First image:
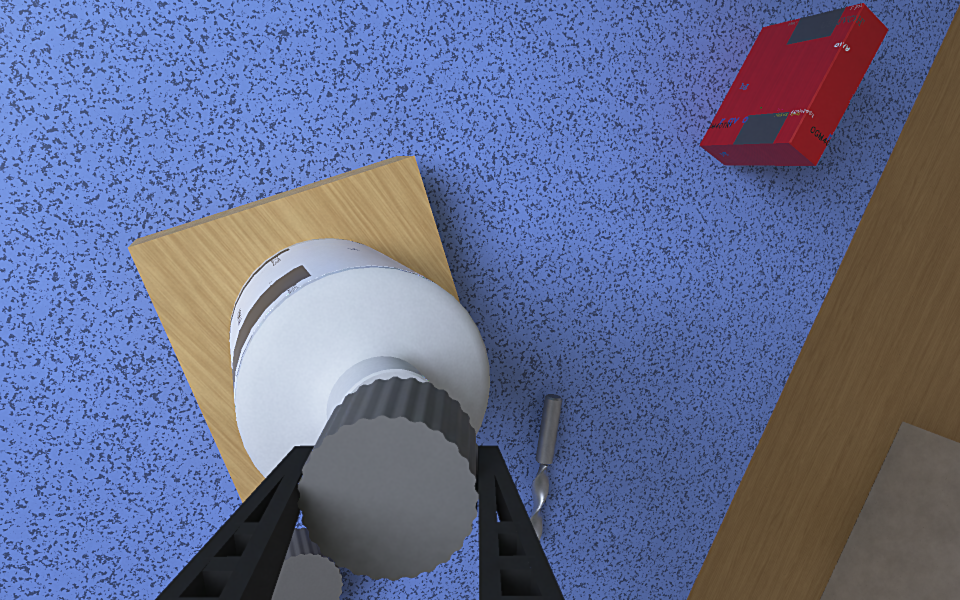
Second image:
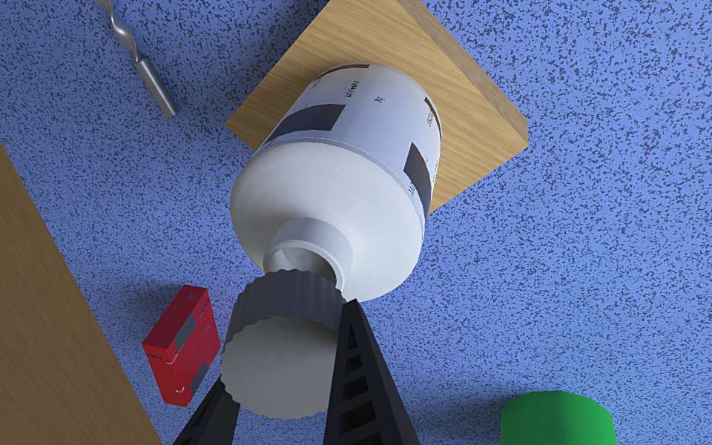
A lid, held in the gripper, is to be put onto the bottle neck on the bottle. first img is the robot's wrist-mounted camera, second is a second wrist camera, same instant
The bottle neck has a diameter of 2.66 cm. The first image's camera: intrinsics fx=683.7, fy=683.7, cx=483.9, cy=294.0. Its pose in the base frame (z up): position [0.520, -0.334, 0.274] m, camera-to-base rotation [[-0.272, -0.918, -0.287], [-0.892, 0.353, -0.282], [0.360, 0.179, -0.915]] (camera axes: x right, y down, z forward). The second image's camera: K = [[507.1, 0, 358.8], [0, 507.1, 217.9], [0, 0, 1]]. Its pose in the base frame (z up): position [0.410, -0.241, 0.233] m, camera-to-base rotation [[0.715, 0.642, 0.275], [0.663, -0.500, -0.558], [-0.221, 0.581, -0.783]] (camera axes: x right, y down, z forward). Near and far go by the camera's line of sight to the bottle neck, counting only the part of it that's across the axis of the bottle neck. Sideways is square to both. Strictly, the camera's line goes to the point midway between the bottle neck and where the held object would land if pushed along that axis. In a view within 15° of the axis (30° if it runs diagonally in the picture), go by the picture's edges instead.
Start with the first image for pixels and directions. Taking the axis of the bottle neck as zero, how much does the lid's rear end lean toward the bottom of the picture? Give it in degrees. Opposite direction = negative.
1.2

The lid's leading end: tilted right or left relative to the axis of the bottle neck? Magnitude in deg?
right, 20.3°

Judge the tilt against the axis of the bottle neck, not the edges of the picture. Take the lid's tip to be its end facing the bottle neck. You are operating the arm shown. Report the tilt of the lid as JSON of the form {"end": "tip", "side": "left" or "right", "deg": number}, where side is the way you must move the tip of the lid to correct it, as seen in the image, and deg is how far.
{"end": "tip", "side": "left", "deg": 20.3}

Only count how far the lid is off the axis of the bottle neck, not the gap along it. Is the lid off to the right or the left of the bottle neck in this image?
The left

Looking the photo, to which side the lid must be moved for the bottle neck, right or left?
Right

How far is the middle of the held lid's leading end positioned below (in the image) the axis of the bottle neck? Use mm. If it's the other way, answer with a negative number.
-1

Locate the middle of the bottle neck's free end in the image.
(391,423)

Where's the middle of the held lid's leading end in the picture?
(400,450)

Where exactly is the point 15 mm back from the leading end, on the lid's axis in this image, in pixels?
(392,484)

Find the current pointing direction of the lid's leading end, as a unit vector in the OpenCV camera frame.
[-0.01, -0.21, 0.98]

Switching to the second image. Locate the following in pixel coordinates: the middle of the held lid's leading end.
(291,318)

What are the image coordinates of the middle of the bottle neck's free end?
(302,274)

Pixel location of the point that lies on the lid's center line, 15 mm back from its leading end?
(288,354)

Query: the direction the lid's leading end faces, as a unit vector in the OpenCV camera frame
[-0.07, -0.43, 0.90]

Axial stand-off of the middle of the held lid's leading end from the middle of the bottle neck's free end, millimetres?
18 mm

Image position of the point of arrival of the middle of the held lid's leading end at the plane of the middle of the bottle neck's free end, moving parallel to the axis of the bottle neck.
(310,275)

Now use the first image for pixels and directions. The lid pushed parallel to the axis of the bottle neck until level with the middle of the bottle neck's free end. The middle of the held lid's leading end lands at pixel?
(381,420)
